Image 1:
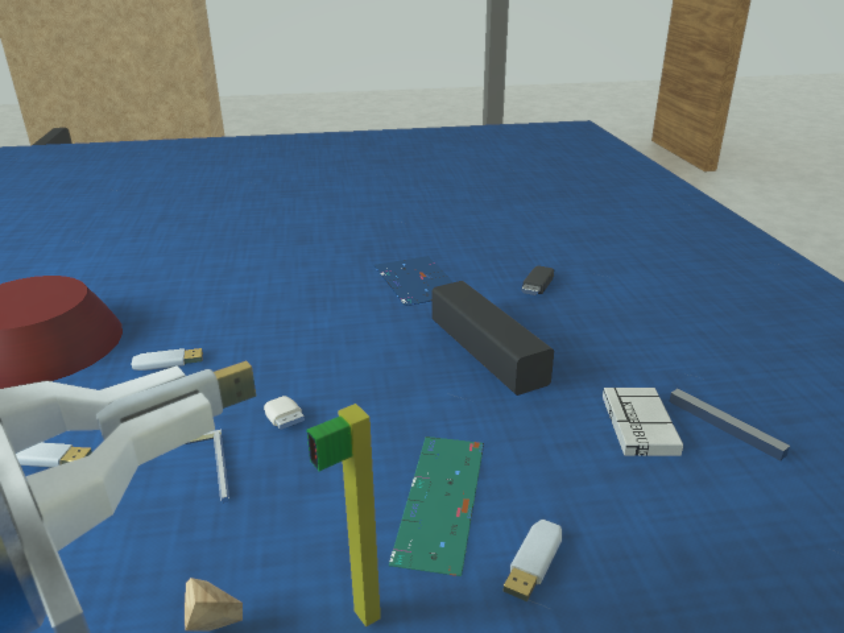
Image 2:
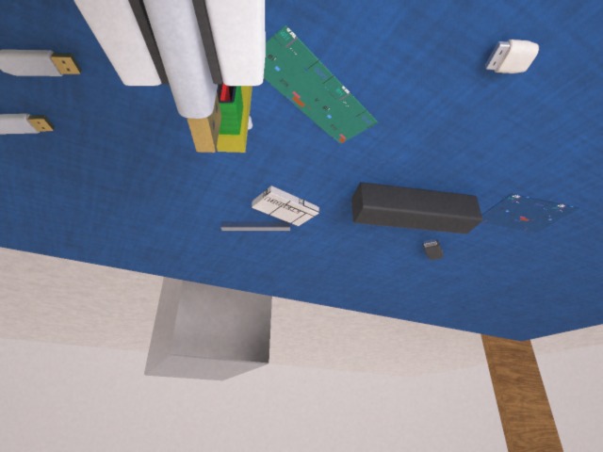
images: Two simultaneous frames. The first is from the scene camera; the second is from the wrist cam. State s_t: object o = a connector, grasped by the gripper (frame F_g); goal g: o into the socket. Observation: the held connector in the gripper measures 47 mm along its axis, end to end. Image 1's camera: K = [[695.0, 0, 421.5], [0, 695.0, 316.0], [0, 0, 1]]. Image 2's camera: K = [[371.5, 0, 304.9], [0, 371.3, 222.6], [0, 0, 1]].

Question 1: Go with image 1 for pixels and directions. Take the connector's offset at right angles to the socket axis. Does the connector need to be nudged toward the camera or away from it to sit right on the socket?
Away from it

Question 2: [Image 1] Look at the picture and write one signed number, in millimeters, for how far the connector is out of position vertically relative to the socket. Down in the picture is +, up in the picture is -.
-30.9 mm

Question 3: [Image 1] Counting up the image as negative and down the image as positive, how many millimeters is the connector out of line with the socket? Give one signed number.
-30.9 mm
